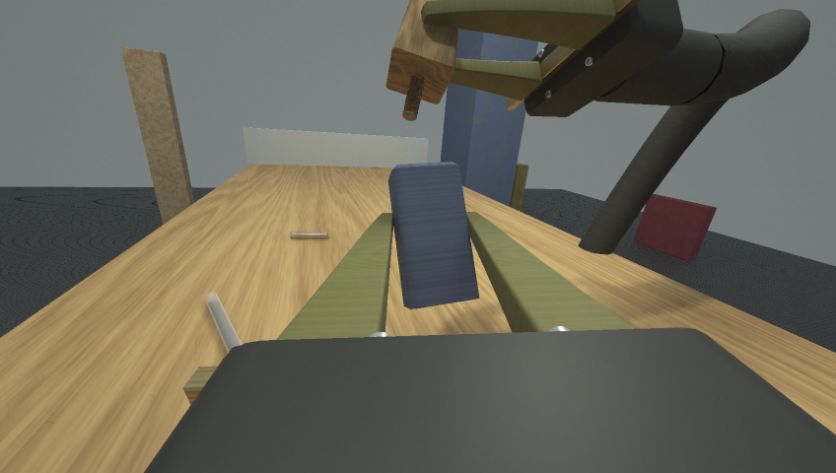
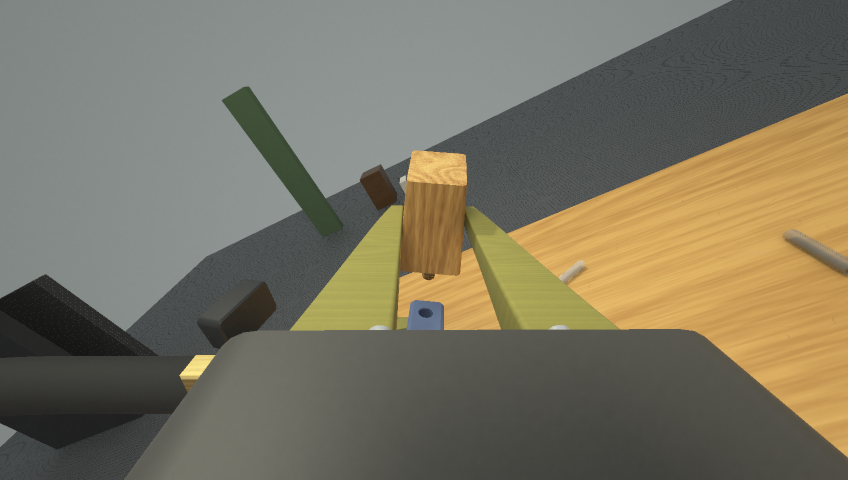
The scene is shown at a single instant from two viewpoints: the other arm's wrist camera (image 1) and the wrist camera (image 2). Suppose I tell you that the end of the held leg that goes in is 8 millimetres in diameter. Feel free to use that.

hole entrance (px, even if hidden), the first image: (416, 169)
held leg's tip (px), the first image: (409, 116)
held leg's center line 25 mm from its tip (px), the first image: (418, 75)
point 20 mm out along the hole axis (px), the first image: (411, 132)
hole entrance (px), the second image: (426, 312)
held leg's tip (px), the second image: (428, 275)
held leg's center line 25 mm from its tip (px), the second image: (430, 247)
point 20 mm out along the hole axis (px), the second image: (428, 287)
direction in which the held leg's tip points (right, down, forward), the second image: [-0.04, 0.69, 0.72]
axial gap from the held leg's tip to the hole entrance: 28.7 mm
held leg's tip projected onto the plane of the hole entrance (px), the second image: (425, 312)
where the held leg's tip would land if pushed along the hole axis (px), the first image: (416, 169)
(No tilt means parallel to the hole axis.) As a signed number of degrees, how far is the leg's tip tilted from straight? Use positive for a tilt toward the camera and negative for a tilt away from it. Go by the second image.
-19°
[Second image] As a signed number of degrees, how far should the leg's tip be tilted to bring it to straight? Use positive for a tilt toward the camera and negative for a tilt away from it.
+19°
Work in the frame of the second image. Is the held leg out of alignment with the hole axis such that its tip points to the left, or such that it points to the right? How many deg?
0°
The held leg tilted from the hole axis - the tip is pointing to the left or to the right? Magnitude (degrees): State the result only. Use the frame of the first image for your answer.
19° left
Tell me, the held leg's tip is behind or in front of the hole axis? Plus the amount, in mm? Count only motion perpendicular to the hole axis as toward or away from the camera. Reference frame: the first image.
0.5 mm in front
